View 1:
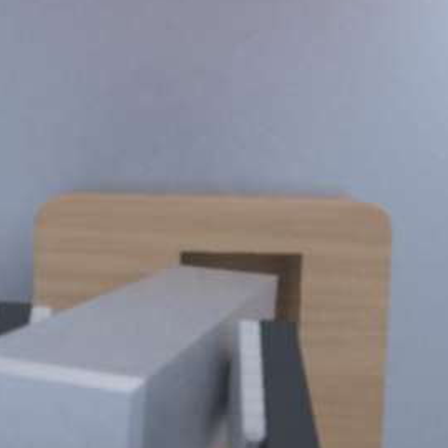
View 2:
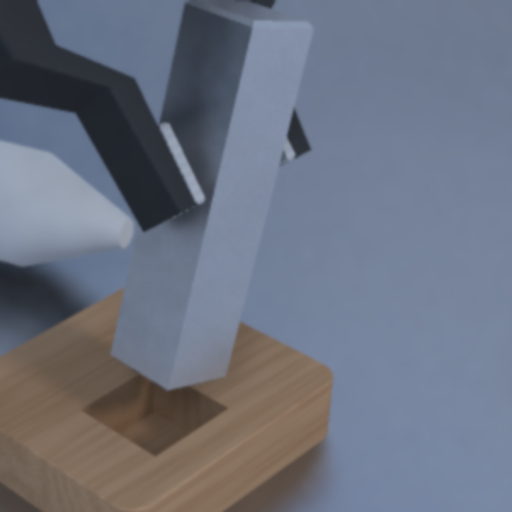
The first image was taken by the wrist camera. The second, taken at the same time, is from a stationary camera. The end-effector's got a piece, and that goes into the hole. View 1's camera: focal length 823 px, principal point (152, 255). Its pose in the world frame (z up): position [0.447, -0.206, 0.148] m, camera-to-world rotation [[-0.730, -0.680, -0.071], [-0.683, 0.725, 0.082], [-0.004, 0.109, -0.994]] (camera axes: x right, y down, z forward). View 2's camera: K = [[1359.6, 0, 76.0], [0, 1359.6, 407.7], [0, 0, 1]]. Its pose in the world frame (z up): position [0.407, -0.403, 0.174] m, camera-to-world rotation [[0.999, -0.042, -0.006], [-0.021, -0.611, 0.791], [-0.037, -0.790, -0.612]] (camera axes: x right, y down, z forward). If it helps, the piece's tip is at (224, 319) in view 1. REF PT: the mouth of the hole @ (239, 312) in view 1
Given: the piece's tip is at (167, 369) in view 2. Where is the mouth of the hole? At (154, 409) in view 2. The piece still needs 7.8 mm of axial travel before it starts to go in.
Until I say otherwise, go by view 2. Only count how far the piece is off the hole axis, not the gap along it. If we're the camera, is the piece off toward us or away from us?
away from us
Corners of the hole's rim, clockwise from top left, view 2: (80, 410), (153, 365), (228, 408), (155, 456)
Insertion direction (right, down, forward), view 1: [0.00, -0.11, 0.99]
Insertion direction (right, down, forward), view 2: [0.04, 0.79, 0.61]

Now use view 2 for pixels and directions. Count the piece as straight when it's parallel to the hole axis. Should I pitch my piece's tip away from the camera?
Yes.

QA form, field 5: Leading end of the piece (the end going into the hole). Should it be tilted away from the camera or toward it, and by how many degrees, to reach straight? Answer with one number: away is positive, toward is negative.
12°
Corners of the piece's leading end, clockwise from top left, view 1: (184, 270), (272, 280), (264, 369), (178, 356)
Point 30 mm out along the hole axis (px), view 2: (154, 275)
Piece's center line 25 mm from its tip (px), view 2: (195, 246)
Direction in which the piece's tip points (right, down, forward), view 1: [0.30, -0.10, 0.95]
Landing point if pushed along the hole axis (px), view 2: (167, 402)
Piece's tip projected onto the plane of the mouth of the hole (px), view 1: (220, 310)
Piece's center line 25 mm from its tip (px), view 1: (182, 352)

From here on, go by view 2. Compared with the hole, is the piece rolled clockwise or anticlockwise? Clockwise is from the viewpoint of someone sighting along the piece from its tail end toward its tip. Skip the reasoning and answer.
Clockwise

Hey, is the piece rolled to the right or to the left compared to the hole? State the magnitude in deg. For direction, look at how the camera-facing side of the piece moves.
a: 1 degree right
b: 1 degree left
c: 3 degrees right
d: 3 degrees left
d
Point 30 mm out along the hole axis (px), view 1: (263, 354)
